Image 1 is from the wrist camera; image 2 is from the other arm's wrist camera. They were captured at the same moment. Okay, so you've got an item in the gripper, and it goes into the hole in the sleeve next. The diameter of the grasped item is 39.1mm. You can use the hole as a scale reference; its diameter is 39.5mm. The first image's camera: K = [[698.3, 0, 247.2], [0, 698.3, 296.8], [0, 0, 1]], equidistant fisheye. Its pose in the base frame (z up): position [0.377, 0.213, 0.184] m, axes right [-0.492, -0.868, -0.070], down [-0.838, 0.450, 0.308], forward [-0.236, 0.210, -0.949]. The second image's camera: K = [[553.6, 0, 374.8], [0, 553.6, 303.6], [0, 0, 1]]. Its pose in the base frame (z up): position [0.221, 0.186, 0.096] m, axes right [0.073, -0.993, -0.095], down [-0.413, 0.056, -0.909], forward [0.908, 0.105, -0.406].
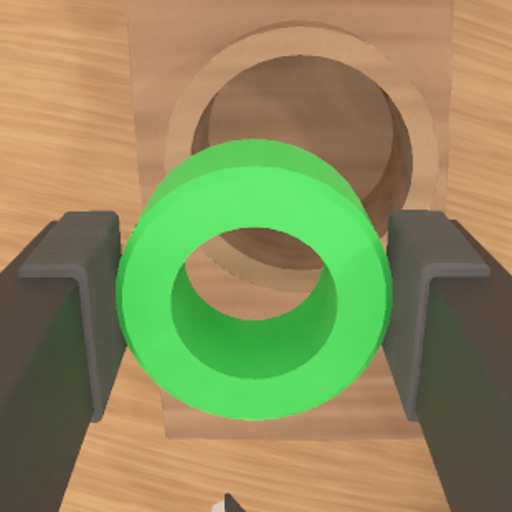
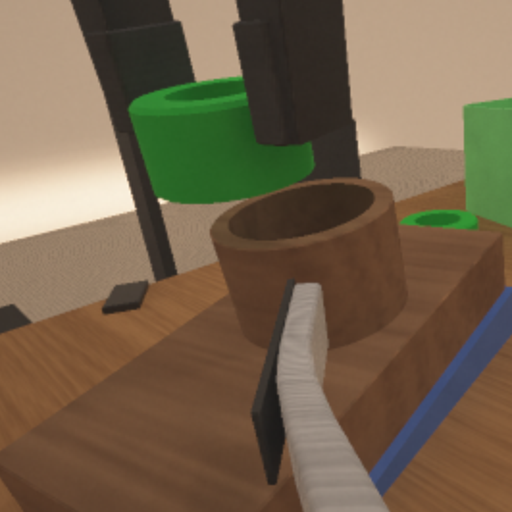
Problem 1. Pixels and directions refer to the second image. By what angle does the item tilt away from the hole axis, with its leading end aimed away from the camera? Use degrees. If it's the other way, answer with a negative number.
2
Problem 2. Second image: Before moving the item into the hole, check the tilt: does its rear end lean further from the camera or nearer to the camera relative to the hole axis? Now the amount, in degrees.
nearer, 2 deg
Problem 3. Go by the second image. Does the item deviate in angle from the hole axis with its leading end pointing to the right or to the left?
left
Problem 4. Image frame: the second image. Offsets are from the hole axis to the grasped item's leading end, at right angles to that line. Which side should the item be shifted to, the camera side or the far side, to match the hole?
The far side, 3 mm.
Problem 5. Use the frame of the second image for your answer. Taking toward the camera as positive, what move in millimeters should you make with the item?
-3 mm
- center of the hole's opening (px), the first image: (301, 166)
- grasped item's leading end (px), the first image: (254, 256)
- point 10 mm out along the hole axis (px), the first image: (302, 181)
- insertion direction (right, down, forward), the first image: [0.07, -0.42, 0.91]
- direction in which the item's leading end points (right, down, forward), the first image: [0.01, -0.40, 0.92]
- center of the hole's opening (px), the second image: (301, 208)
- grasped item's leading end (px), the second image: (235, 175)
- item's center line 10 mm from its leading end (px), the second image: (226, 134)
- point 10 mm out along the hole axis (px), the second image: (292, 172)
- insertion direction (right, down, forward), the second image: [0.16, 0.86, 0.49]
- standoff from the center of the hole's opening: 13 mm
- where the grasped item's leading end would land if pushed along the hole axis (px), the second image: (250, 224)
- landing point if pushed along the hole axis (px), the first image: (258, 229)
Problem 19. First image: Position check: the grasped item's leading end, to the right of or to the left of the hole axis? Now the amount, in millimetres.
left, 7 mm
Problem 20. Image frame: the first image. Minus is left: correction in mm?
7 mm
